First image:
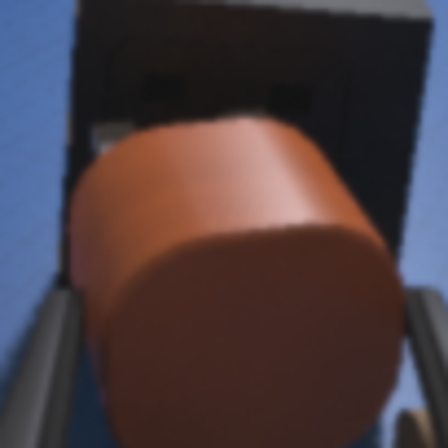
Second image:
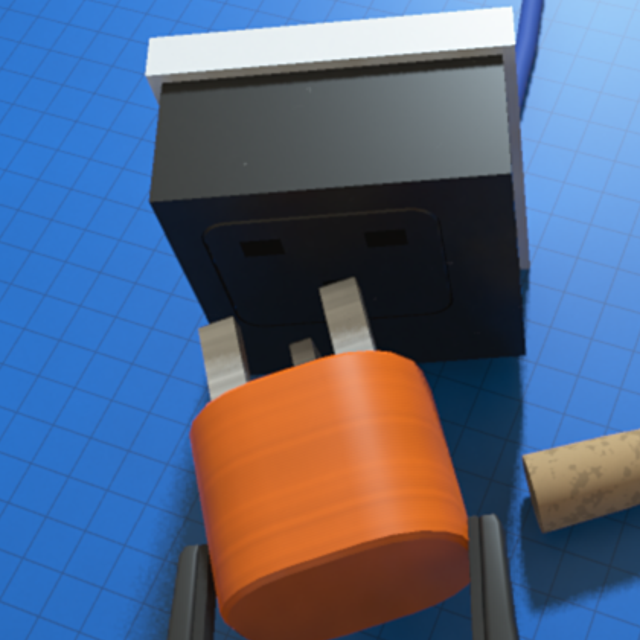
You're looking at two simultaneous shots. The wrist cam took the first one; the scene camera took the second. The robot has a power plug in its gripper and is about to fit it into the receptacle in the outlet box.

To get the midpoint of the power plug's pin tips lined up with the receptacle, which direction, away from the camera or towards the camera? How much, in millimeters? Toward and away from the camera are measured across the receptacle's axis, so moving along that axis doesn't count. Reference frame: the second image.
Towards, 3.4 mm

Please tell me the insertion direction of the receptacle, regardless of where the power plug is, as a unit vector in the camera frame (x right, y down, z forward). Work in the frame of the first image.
[-0.01, -0.26, 0.97]

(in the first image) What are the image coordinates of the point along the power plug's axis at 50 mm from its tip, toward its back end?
[258, 356]

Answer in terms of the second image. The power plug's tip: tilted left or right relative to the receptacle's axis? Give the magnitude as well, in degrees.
Left, 13°

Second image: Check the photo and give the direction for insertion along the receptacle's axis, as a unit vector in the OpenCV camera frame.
[-0.04, -0.84, 0.54]

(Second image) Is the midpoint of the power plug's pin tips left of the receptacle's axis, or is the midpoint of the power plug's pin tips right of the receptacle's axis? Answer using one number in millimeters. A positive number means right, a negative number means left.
-6.7

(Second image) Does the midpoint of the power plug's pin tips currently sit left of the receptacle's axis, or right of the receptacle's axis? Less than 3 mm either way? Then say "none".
Left

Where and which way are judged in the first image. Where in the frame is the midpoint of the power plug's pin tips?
[178, 179]

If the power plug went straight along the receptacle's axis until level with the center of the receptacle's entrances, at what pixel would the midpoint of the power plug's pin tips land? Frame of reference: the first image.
[179, 151]

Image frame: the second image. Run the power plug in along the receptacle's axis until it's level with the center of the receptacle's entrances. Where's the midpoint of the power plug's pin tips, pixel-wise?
[295, 280]

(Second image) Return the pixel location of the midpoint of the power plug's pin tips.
[294, 330]

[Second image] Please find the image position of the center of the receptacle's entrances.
[332, 271]

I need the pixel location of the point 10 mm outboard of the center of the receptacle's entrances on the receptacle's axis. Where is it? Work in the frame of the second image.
[332, 319]

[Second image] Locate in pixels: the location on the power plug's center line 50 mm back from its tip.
[354, 593]

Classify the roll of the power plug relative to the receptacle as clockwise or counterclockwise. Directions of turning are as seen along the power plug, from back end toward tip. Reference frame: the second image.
Counterclockwise

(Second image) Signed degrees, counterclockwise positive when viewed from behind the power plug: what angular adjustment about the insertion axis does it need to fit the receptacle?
-5

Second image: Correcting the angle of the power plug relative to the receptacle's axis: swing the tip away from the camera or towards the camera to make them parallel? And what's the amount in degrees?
Towards, 2°

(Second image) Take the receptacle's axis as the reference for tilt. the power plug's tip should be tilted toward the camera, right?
yes

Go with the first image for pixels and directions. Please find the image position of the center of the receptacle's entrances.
[221, 144]

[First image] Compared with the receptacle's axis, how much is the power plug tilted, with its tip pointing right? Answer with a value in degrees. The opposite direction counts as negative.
-13

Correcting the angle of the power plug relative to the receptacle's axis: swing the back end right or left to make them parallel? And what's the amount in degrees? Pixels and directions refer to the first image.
Left, 13°
